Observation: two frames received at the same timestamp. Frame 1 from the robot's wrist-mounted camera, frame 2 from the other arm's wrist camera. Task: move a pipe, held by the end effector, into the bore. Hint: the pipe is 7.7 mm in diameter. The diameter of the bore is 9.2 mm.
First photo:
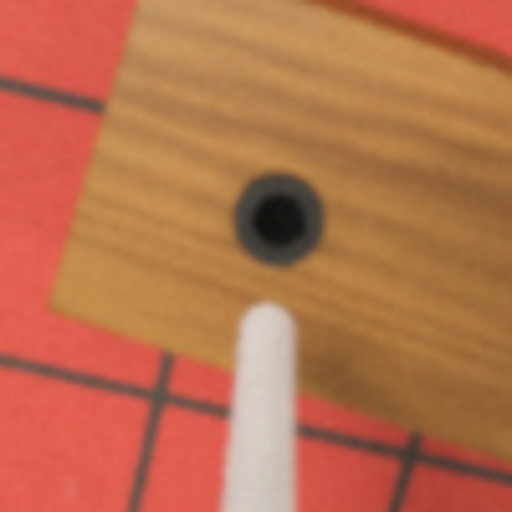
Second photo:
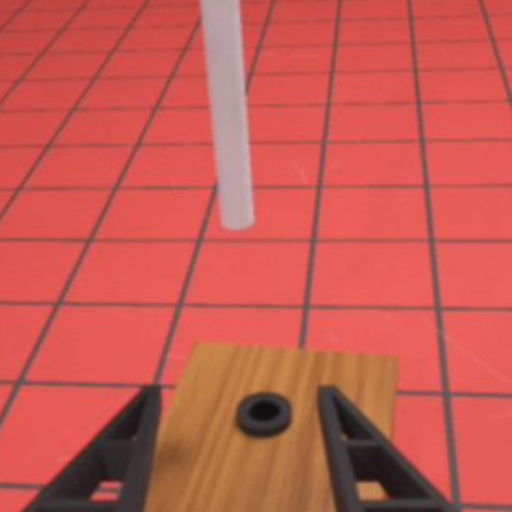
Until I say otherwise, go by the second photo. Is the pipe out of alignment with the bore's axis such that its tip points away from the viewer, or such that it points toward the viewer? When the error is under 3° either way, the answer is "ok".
ok
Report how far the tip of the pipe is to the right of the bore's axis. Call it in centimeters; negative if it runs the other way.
-0.33
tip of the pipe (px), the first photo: [267, 331]
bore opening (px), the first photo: [278, 221]
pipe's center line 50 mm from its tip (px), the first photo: [261, 447]
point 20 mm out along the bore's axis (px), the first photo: [279, 247]
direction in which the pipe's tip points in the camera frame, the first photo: [0.02, -0.42, 0.91]
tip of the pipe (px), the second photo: [237, 221]
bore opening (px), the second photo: [263, 409]
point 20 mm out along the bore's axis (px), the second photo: [260, 353]
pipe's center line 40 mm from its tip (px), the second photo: [223, 47]
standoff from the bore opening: 5.90 cm
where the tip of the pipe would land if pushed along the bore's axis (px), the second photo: [251, 406]
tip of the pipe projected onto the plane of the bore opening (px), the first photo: [267, 239]
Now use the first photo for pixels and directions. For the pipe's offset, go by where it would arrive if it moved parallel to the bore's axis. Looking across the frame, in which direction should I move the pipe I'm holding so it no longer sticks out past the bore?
To the right.
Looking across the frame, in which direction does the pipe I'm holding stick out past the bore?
To the left.
